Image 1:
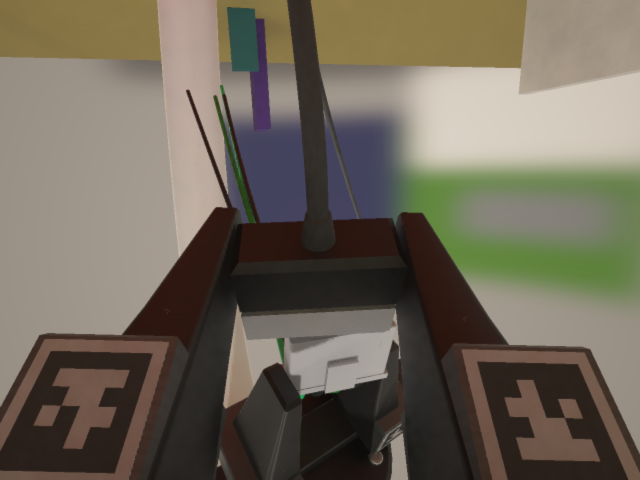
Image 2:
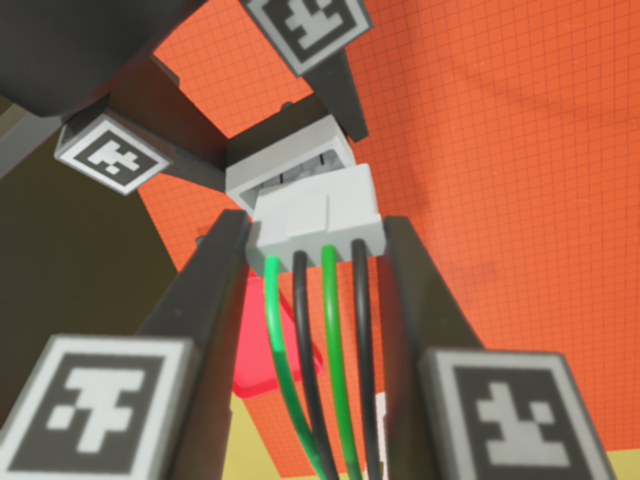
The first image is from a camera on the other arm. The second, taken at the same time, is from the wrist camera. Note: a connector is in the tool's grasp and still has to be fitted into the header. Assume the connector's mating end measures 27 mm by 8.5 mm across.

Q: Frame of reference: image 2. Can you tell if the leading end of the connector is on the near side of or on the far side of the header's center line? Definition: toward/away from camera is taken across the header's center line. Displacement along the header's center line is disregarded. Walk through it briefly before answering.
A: Image 2: leading end at x=316, y=190, header at x=292, y=183
Image 1: leading end at x=341, y=321, header at x=317, y=310
Let g be the gap along the axis, d the offset away from image 2's camera, and s the offset to the right in image 2
s ≈ 5.7 mm
In image 2 it looks 2.3 mm out along the axis: 0.68 g + 0.73 d - 0.03 s = 2.3
In image 1 it looks 2.5 mm out along the axis: 0.55 g - 0.74 d - 0.38 s = 2.5
Solving: g = 5.8 mm, d = -2.0 mm
Answer: near side

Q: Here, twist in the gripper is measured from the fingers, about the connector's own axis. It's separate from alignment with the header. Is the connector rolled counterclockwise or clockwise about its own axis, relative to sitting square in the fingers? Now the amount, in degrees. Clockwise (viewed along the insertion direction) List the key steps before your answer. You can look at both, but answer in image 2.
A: Across its leading end, its midline runs from x=265, y=202 to x=371, y=177
Square in the fingers, that would run from x=260, y=188 to x=372, y=192
So it's rolled about 19° counterclockwise
Answer: 19° counterclockwise

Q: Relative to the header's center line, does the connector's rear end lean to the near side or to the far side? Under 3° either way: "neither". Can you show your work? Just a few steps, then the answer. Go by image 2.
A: Leading end at x=316, y=190
20 mm back along its center line: x=314, y=249
If it were straight, that would be at x=328, y=257
The difference has a component of 8.6 px to the near side
At about 2.82 px/mm, that's 8.6 / 2.82 = 3.0 mm
Its rear end leans asin(3.0 / 20) = 9° that way, so its leading end points to the far side
Answer: near side

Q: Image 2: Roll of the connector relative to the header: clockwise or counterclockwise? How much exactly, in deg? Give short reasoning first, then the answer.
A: Across its leading end, its midline runs from x=265, y=202 to x=371, y=177
Matched to the header, that would run from x=269, y=209 to x=368, y=169
So it's rolled about 10° clockwise
Answer: 10° clockwise

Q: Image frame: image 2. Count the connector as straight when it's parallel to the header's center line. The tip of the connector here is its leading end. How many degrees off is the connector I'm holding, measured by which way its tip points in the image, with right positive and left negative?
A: 8°

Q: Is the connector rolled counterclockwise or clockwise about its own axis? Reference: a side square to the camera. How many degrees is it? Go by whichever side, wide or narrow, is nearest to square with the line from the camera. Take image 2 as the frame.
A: 19° counterclockwise
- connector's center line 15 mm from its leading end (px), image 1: x=335, y=360
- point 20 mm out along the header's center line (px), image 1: x=316, y=351
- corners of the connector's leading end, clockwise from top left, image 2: x=258, y=189, x=368, y=162, x=375, y=191, x=271, y=215
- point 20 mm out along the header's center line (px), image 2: x=300, y=245
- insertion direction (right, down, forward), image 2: [-0.13, -0.78, 0.61]
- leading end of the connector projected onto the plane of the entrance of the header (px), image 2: x=313, y=174
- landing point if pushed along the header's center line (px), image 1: x=342, y=308
